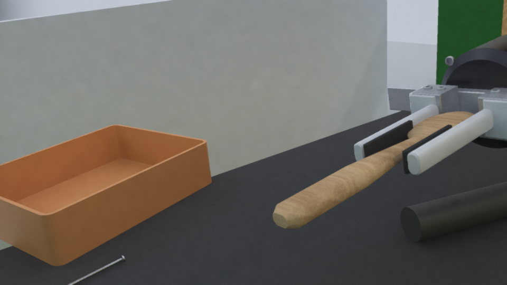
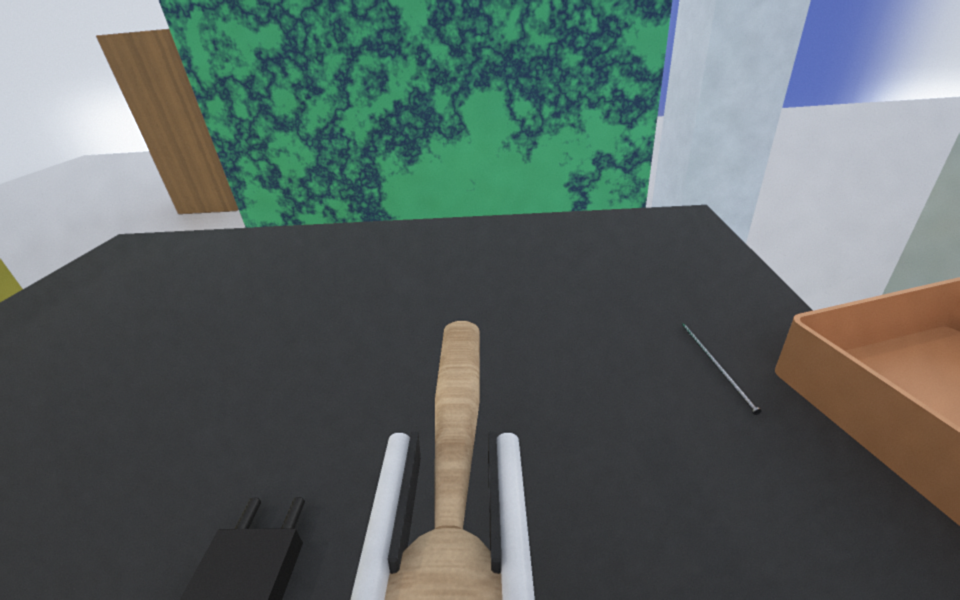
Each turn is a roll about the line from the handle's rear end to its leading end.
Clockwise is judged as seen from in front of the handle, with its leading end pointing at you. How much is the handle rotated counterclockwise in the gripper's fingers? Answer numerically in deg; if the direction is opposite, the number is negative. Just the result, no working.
0
